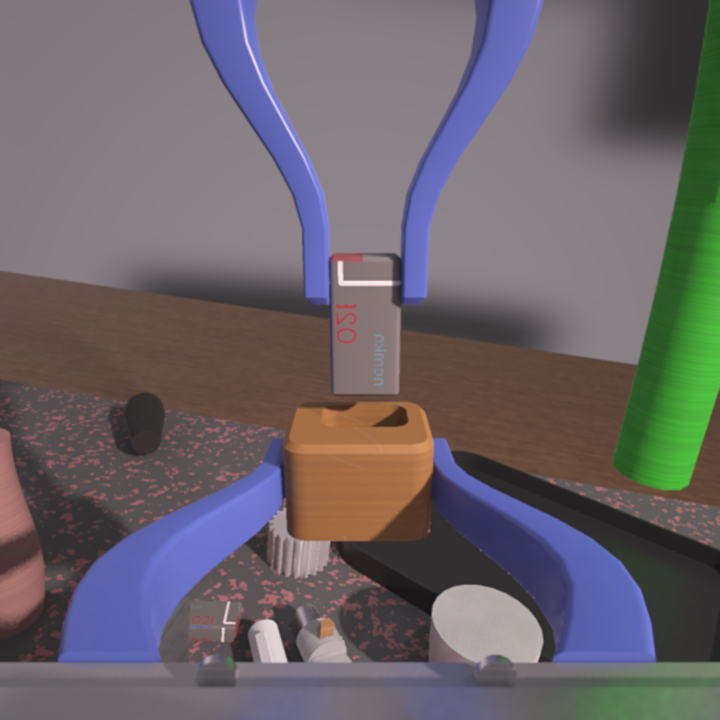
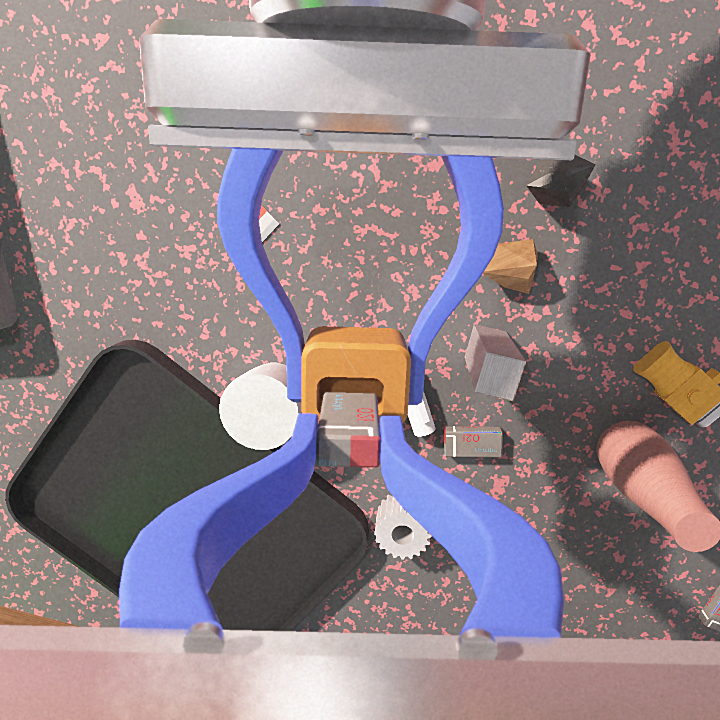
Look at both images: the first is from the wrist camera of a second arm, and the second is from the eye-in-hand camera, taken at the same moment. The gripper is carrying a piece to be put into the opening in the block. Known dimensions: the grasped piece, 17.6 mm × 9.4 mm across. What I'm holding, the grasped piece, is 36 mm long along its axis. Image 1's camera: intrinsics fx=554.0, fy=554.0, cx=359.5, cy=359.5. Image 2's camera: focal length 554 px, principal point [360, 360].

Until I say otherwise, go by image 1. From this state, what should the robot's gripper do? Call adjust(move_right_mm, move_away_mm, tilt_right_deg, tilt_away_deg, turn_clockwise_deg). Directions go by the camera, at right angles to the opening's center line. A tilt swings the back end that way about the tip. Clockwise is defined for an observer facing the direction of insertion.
adjust(0.0, 0.0, 0, 0, 0)
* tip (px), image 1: [364, 390]
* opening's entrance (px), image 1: [364, 415]
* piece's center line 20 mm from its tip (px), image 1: [364, 317]
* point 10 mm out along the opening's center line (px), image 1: [364, 380]
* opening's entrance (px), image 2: [350, 398]
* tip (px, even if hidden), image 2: [350, 405]
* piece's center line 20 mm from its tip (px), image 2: [349, 429]
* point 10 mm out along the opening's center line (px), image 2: [349, 408]
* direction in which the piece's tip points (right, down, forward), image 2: [0.00, -0.28, 0.96]
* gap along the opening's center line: 7.0 mm
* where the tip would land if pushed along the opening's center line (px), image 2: [350, 398]
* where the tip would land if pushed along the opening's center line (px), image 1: [364, 415]
